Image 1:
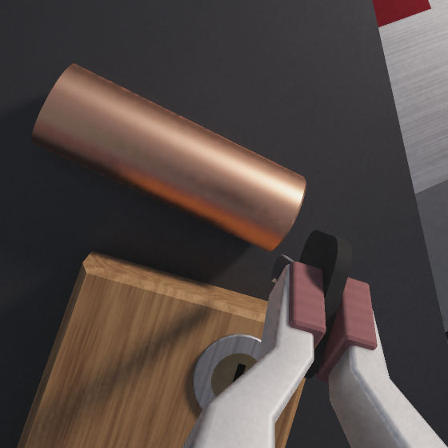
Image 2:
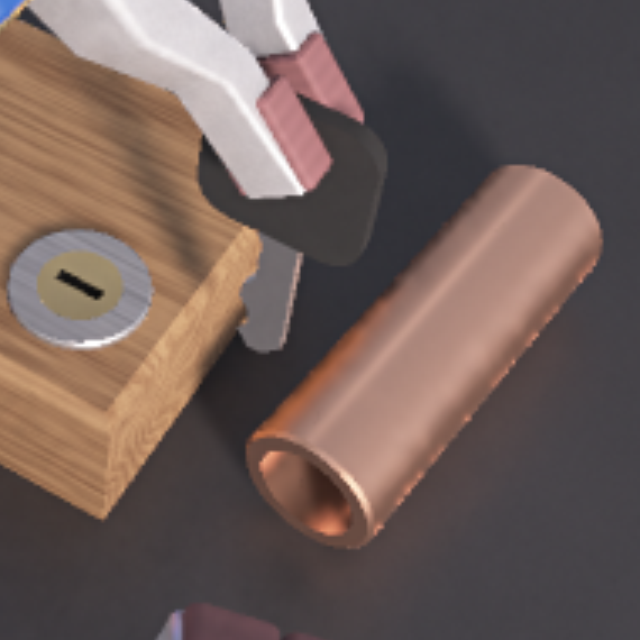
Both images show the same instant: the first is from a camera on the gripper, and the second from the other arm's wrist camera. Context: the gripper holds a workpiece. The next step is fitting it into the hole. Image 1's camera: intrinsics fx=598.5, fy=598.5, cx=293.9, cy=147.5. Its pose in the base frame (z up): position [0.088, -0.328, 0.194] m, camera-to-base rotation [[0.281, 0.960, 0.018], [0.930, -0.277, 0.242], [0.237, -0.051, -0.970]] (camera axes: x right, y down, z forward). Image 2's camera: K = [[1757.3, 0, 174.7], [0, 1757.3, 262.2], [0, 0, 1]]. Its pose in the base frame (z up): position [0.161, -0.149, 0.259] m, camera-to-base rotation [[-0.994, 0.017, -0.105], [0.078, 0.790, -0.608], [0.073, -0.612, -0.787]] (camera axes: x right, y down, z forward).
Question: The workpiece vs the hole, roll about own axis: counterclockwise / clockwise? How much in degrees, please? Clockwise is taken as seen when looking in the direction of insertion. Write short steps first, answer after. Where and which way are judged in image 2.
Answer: Across its tip, its midline runs from [250, 341] to [263, 348]
Matched to the hole, that would run from [250, 341] to [263, 348]
So it's rolled about 0°
So: 0°
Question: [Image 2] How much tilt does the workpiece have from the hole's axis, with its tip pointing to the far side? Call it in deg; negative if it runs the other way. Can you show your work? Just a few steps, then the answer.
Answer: Tip at [257, 345]
50 mm back along its center line: [298, 118]
If it were straight, that would be at [298, 128]
The difference has a component of 9.7 px to the far side
At about 5.53 px/mm, that's 9.7 / 5.53 = 1.8 mm
Its rear end leans asin(1.8 / 50) = 2° that way, so its tip points to the near side
So: -2
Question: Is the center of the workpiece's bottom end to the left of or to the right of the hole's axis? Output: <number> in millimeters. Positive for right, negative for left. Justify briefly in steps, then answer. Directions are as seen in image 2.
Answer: Tip at [257, 345], hole at [79, 285]
Gap along the axis ≈ 7.1 mm
Pushed straight in, it lands at [252, 371]
Its miss has a component of 181.0 px right
Scale that way ≈ 6.24 px/mm
Offset = 181.0 / 6.24 = 29.0 mm
So: 29.0
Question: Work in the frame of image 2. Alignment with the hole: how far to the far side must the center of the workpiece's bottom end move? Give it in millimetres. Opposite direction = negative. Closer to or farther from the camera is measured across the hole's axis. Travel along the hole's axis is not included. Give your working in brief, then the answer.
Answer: Image 2: tip at [257, 345], hole at [79, 285]
Image 1: tip at [276, 268], hole at [237, 379]
Let g be the gap along the axis, d the offset away from image 2's camera, and s the offset to the right in image 2
s ≈ 29.0 mm
In image 2 it looks -8.0 mm out along the axis: 0.6 g + 0.79 d - 0.07 s = -8.0
In image 1 it looks 20.8 mm across the axis (right is positive): -0.96 d + 0.29 s = 20.8
Solving: g = 7.0 mm, d = -12.9 mm
So: 12.9
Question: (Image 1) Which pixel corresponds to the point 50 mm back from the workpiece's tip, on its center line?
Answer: [324, 309]
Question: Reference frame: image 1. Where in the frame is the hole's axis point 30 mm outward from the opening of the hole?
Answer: [257, 423]
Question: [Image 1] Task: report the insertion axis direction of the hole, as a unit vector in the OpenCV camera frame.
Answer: [-0.24, 0.05, 0.97]
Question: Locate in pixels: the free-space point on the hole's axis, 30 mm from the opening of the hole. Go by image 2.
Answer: [85, 163]
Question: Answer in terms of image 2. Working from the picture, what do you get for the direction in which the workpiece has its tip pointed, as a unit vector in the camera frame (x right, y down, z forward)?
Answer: [-0.07, 0.64, 0.77]
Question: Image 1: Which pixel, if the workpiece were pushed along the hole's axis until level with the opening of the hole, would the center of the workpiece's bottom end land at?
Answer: [271, 264]
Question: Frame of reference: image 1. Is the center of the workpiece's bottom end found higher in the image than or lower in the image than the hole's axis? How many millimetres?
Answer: Higher, 30.4 mm
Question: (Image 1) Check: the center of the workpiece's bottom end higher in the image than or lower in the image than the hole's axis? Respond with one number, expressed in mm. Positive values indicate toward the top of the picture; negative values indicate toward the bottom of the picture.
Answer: 30.4
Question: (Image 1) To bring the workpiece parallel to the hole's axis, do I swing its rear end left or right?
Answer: Right
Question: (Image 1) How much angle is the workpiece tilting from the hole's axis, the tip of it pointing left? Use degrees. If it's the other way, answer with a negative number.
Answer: -2
